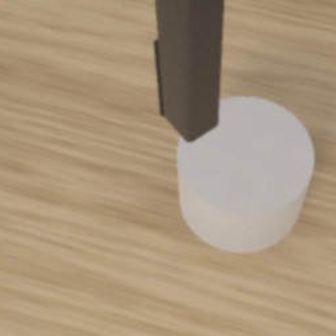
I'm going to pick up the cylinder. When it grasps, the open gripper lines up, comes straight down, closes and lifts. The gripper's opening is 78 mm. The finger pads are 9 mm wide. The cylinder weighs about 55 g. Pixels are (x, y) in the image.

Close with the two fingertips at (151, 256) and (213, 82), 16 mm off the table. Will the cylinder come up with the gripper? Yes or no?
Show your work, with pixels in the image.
Way in: clear.
The fingers overlap it by 17 mm from their tips.
They meet a corner or a slope.
That's too steep for friction to hold.
Answer: No
